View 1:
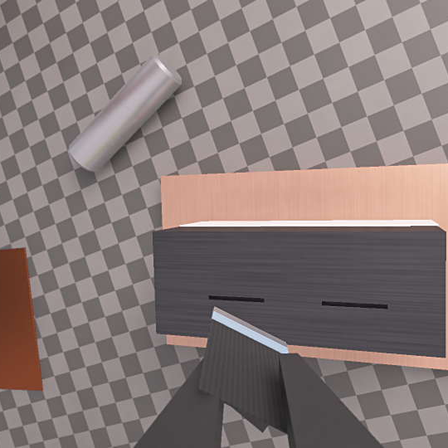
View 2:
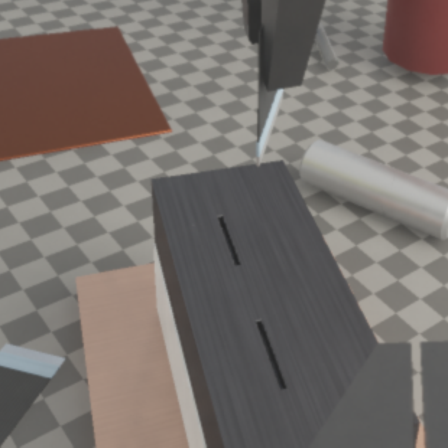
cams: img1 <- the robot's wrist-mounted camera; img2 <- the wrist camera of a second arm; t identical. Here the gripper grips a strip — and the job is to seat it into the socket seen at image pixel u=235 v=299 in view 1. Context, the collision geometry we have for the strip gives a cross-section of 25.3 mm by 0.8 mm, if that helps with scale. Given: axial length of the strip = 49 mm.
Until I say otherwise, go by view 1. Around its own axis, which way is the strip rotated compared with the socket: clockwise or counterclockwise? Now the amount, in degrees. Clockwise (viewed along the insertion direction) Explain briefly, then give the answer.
Across its tip, its midline runs from (214, 307) to (284, 343)
Matched to the socket, that would run from (210, 326) to (289, 324)
So it's rolled about 30° clockwise
Final answer: Clockwise, 30°

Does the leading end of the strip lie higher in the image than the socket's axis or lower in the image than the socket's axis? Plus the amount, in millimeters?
Higher, 6.7 mm

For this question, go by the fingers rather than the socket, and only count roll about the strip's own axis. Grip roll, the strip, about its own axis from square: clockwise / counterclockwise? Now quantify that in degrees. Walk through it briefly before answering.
Across its tip, its midline runs from (214, 307) to (284, 343)
Square in the fingers, that would run from (210, 326) to (289, 324)
So it's rolled about 30° clockwise
Final answer: Clockwise, 30°

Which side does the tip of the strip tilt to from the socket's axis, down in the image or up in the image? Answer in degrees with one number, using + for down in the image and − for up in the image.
-5

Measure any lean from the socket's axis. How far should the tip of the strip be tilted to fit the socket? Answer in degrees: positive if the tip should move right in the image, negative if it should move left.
+18°
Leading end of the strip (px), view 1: (249, 325)
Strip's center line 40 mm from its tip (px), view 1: (252, 393)
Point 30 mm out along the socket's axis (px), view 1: (210, 317)
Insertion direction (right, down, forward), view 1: [0.32, -0.07, 0.95]
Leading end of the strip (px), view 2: (270, 131)
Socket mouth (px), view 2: (228, 239)
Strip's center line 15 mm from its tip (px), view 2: (271, 94)
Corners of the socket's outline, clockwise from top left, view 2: (217, 216), (222, 215), (240, 264), (235, 265)
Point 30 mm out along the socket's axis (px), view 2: (228, 164)
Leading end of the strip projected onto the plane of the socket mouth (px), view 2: (265, 283)
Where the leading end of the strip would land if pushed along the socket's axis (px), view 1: (287, 288)

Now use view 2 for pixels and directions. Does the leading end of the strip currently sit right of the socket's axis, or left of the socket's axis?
Right

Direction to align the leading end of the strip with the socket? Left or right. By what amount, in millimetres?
Left, 11.9 mm

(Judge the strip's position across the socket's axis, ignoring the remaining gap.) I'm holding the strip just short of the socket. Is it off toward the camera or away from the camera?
It's off toward the camera.

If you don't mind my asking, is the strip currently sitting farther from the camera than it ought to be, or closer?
closer
